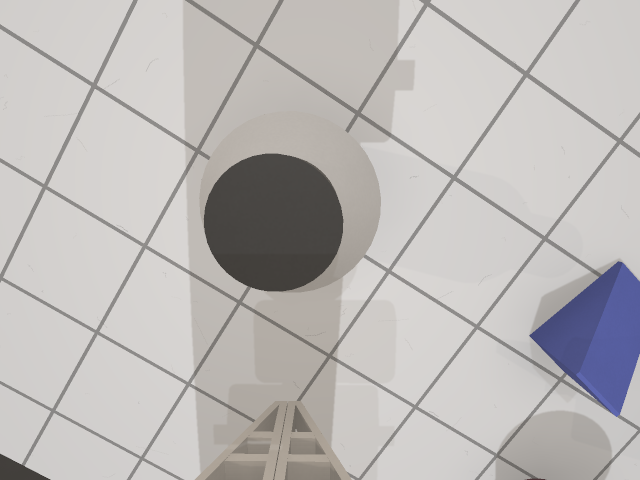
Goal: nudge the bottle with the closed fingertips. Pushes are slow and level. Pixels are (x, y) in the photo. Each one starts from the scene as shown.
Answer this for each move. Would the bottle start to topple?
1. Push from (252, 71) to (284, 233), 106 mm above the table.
Yes.
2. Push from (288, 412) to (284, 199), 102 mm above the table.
Yes.
